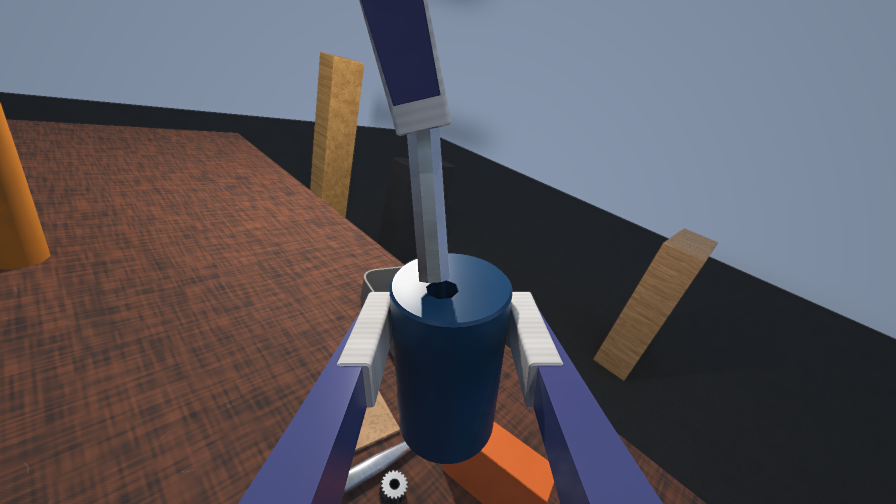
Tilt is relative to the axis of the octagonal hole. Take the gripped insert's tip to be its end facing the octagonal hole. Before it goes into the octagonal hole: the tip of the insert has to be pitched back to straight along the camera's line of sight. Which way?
Away from the lens
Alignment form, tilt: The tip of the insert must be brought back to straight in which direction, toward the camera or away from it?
The tip must be brought back 21° away from the camera.
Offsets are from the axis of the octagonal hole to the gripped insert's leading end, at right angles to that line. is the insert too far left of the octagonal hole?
yes
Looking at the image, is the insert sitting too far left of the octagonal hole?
Yes
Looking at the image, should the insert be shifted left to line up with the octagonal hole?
No
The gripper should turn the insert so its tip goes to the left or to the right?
So the tip goes to the left.
